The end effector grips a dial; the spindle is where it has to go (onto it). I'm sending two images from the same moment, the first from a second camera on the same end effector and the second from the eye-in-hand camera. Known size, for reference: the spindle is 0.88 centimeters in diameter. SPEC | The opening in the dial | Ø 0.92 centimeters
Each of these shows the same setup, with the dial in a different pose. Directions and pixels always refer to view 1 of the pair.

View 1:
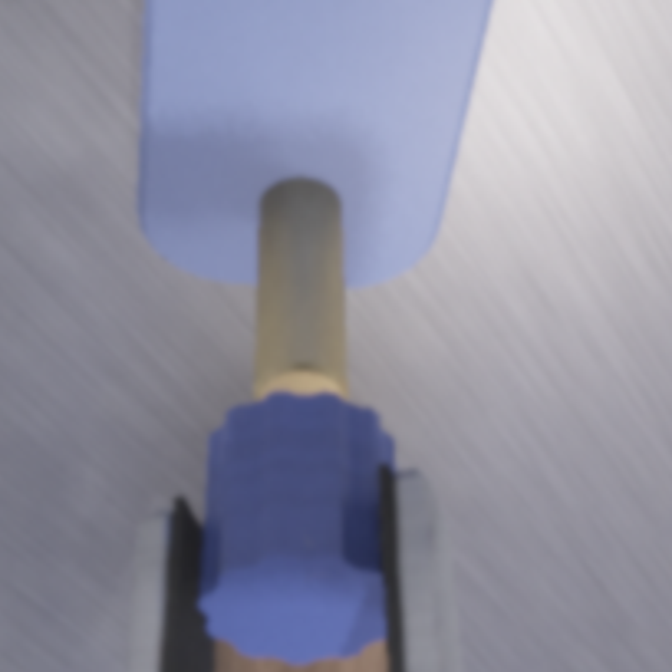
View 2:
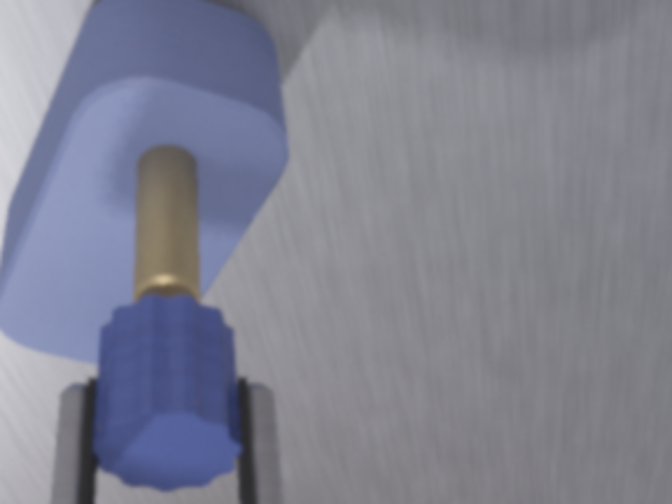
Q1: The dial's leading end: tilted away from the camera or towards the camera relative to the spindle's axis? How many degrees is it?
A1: 0 deg
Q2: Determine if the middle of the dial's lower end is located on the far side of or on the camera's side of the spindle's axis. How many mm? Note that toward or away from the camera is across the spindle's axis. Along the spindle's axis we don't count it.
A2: 0.0 mm
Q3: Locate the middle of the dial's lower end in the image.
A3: [301, 447]
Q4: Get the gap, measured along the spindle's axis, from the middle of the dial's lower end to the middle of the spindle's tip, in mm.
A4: 5.5

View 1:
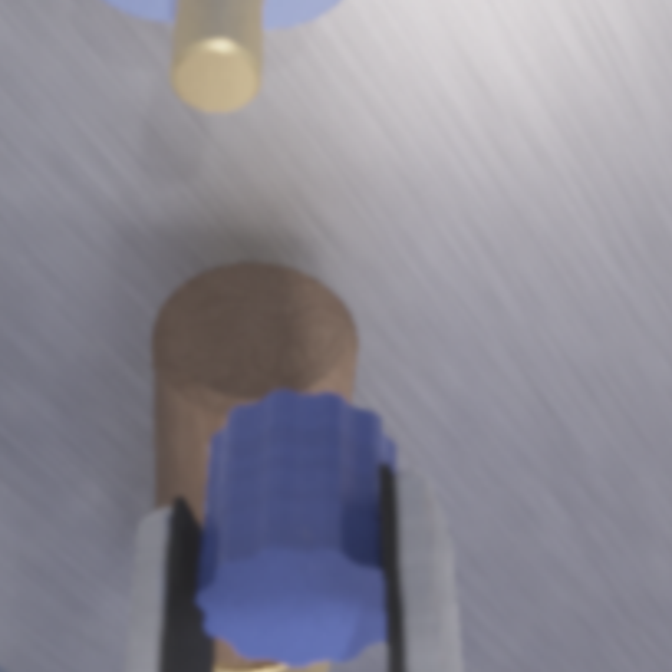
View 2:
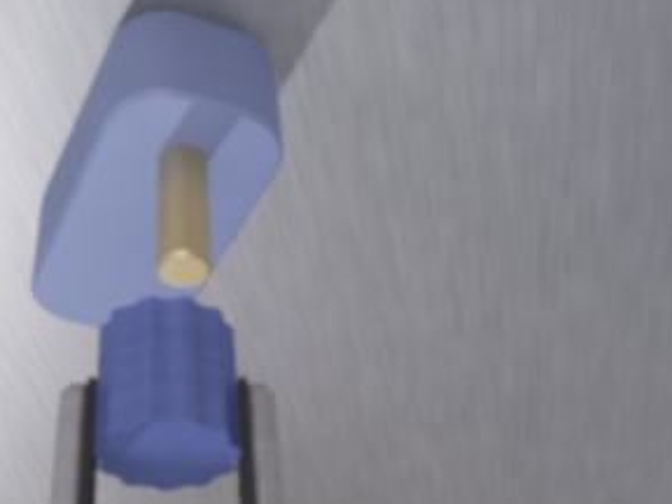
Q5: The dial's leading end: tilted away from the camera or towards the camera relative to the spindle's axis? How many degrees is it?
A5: 3 deg away
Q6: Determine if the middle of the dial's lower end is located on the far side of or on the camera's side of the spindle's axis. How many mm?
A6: 19.3 mm to the far side
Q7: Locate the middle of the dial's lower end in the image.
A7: [303, 451]
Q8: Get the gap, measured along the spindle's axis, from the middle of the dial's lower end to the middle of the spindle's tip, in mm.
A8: 28.4

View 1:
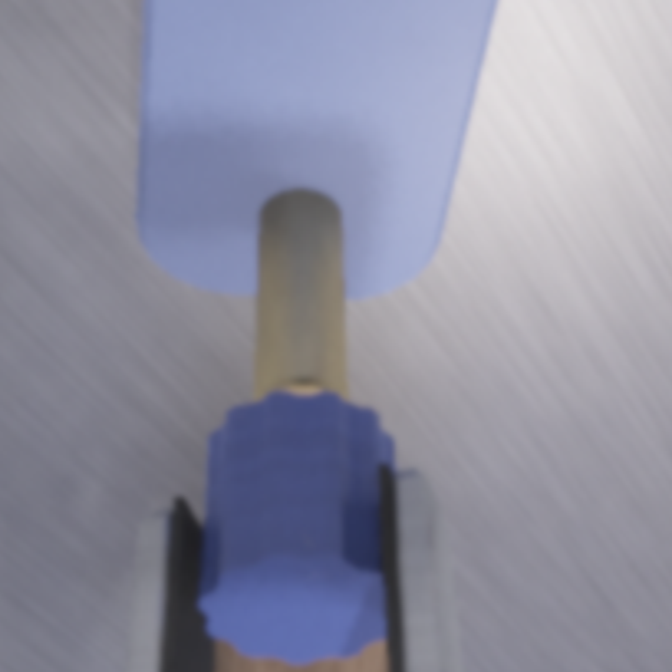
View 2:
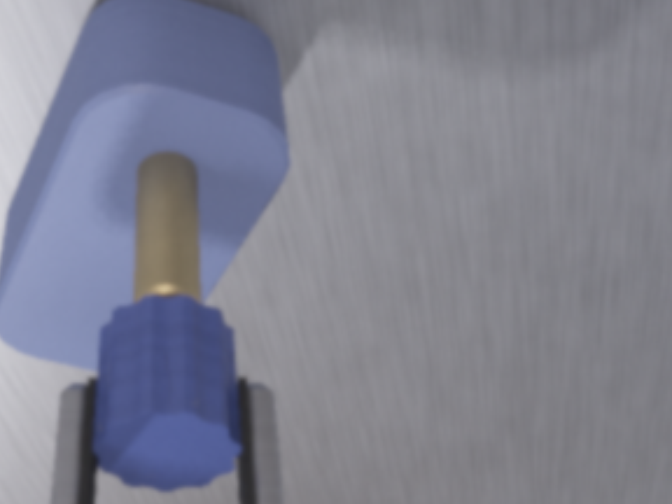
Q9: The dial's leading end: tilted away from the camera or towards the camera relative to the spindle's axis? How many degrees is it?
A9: 0 deg
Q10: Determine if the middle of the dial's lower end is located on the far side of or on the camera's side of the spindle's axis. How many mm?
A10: 0.1 mm to the camera's side
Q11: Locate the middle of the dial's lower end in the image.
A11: [301, 447]
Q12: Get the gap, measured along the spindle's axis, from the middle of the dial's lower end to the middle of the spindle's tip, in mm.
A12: 3.9

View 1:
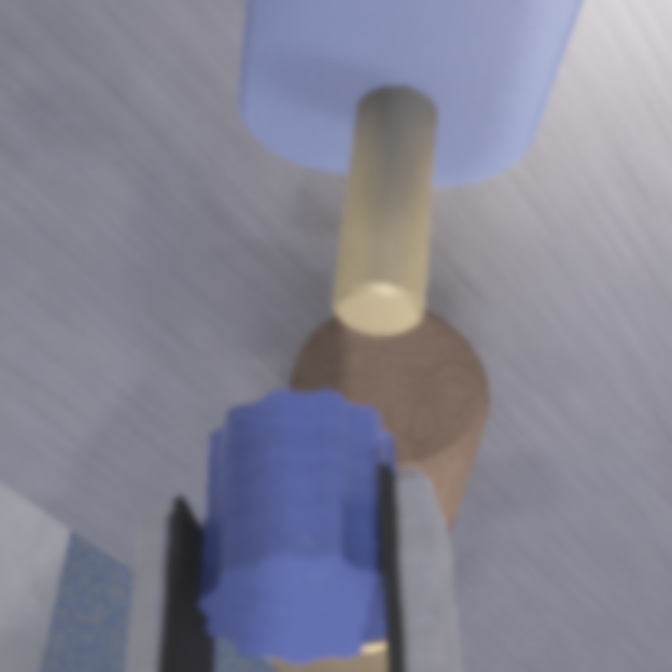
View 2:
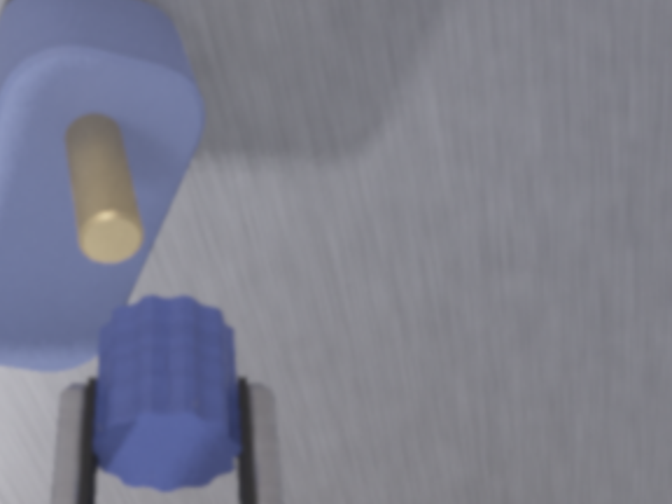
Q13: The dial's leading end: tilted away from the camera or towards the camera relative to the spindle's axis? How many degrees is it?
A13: 11 deg away
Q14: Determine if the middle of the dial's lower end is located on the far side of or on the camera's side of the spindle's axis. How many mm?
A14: 1.7 mm to the camera's side
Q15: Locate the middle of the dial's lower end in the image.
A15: [301, 447]
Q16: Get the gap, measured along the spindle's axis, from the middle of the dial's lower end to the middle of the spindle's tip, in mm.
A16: 15.7

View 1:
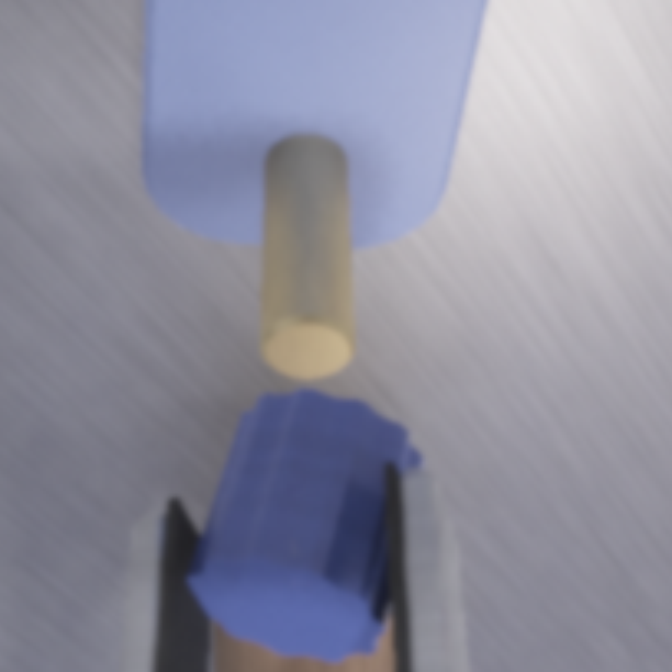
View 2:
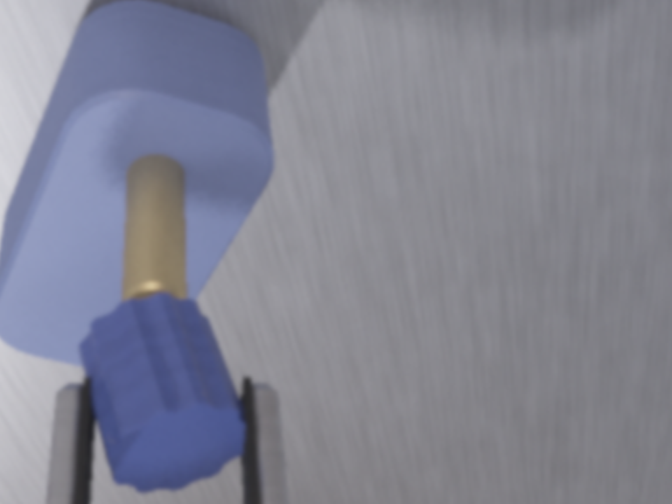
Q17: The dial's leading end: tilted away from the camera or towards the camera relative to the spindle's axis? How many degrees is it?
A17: 5 deg towards
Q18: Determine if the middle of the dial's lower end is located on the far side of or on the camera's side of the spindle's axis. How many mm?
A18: 3.3 mm to the far side
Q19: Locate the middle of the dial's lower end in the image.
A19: [331, 444]
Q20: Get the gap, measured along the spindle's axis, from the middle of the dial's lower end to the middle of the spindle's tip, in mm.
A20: 7.9
